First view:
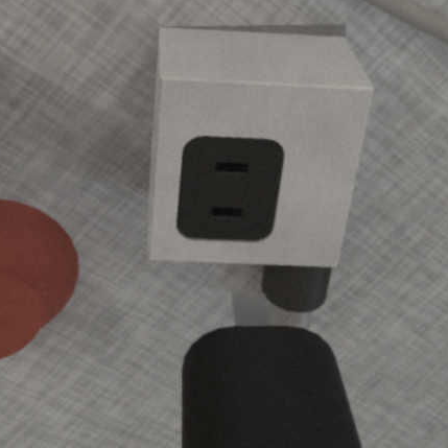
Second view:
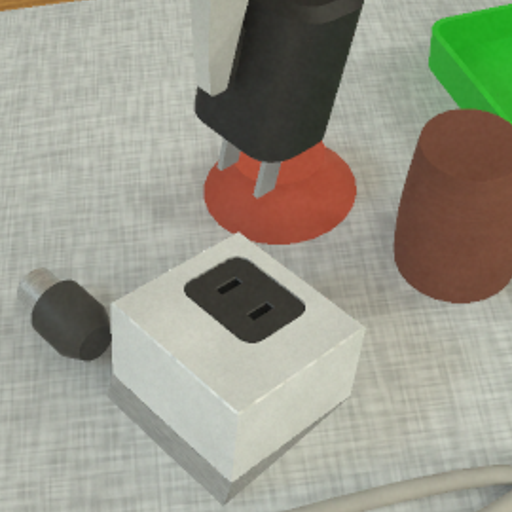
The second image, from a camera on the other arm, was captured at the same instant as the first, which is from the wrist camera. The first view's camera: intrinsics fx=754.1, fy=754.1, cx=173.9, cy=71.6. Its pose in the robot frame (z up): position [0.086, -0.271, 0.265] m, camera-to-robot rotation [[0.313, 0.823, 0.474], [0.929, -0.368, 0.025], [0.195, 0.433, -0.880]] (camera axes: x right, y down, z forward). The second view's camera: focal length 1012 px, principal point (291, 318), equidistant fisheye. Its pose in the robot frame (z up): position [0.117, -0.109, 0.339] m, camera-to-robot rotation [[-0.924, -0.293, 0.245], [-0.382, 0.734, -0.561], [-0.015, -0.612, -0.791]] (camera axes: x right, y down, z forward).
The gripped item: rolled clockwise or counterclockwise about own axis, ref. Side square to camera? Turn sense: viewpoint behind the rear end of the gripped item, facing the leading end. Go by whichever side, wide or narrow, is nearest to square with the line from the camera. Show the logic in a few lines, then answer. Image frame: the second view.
Across its leading end, its midline runs from (225, 164) to (265, 194)
Square to the camera, that would run from (217, 172) to (272, 185)
So it's rolled about 35° clockwise
Answer: clockwise
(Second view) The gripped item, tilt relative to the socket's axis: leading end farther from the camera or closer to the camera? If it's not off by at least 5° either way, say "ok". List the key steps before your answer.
Leading end at (245, 179)
50 mm back along its center line: (285, 11)
If it were straight, that would be at (263, 2)
The difference has a component of 5.2 px closer to the camera
At about 2.06 px/mm, that's 5.2 / 2.06 = 2.5 mm
Its rear end leans asin(2.5 / 50) = 3° that way, so its leading end points farther from the camera
Answer: ok
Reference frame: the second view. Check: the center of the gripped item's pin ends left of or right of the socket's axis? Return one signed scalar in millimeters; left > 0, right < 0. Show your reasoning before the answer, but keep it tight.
Leading end at (245, 179), socket at (244, 297)
Gap along the axis ≈ 39.1 mm
Pushed straight in, it lands at (234, 291)
Its miss has a component of 10.6 px left
Scale that way ≈ 3.62 px/mm
Offset = 10.6 / 3.62 = 2.9 mm
Answer: 2.9
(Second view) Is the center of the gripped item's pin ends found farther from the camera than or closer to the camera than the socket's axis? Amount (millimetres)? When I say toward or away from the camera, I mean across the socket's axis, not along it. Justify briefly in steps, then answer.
The second view: leading end at (245, 179), socket at (244, 297)
The first view: leading end at (247, 323), socket at (229, 191)
Let g be the gap along the axis, d the offset away from the second view's camera, and s the offset to the right in the second view
s ≈ -2.9 mm
In the second view it looks 29.7 mm out along the axis: 0.72 g + 0.7 d + 0.01 s = 29.7
In the first view it looks -0.5 mm across the axis (right is positive): -0.87 d - 0.5 s = -0.5
Solving: g = 39.1 mm, d = 2.2 mm
Answer: farther, 2.2 mm
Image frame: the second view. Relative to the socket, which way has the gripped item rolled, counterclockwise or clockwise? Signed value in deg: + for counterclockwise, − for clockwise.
4
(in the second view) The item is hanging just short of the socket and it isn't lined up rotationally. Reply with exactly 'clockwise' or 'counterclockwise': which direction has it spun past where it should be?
counterclockwise
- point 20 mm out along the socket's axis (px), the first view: (237, 244)
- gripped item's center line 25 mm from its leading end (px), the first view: (261, 423)
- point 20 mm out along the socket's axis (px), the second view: (250, 243)
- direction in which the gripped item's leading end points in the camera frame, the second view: [-0.20, 0.65, 0.73]
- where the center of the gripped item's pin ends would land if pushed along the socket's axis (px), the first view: (229, 204)
